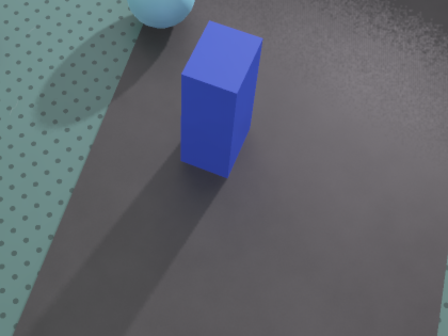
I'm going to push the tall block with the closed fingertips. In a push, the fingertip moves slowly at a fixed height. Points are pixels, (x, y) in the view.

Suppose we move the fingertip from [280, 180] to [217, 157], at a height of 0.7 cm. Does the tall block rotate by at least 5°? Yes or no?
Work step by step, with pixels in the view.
In the view, it goes mostly left.
The center of mass is at [219, 103]. Projected to the push's height, it's at [216, 138].
The push's line passes below the center of mass.
Pushing left, below the center of mass, turns it clockwise.
Answer: Yes
